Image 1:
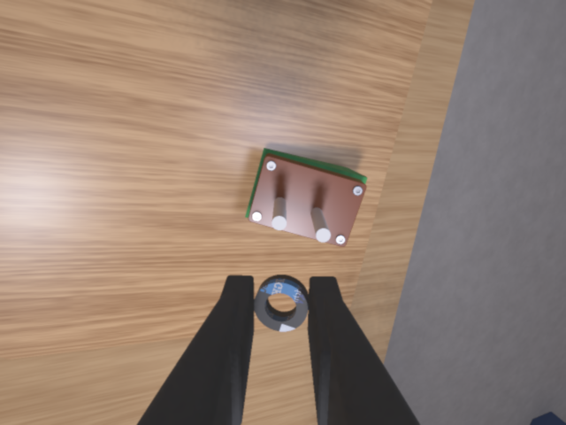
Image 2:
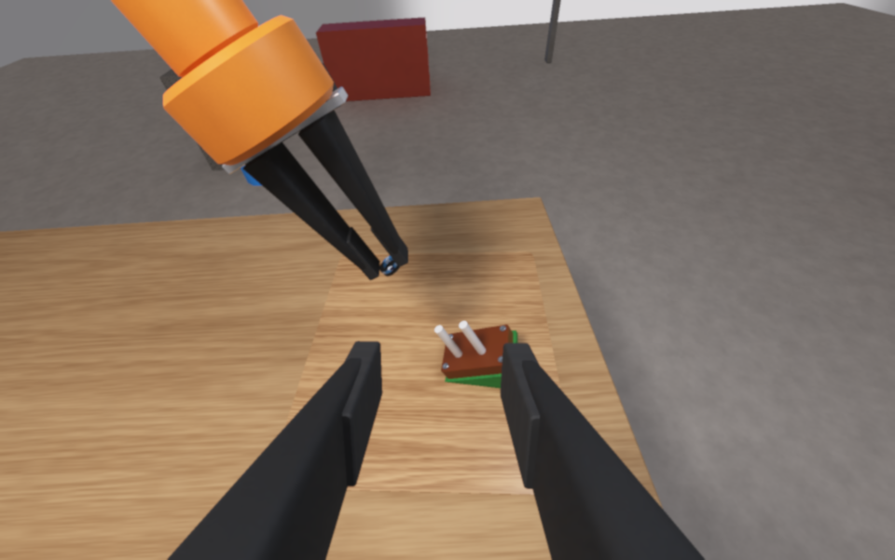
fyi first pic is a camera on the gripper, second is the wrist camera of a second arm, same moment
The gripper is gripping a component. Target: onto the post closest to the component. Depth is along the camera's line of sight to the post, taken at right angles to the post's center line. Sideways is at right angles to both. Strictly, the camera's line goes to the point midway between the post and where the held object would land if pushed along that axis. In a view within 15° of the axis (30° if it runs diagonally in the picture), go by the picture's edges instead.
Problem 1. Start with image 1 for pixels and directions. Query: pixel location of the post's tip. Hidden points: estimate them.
[279, 223]
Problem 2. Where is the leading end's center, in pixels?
[283, 297]
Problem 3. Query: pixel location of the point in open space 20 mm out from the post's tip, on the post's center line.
[278, 235]
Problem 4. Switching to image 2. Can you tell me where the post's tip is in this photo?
[438, 328]
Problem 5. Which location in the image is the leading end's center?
[393, 267]
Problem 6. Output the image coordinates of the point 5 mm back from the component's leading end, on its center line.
[388, 264]
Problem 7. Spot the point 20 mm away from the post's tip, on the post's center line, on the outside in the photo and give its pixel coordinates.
[428, 316]
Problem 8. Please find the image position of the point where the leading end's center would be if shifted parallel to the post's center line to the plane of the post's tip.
[440, 328]
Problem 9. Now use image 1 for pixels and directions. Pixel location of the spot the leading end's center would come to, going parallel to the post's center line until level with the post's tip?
[283, 223]
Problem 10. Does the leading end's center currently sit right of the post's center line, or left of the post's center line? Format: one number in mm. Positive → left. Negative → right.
-2.3
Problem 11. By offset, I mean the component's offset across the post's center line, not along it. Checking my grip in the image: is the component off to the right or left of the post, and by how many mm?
Right, 2.3 mm
